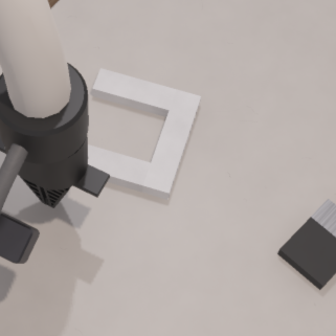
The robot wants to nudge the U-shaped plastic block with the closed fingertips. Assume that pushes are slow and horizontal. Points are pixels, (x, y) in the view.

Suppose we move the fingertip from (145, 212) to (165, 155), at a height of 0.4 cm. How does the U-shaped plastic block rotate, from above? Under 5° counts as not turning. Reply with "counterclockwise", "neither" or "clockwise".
counterclockwise
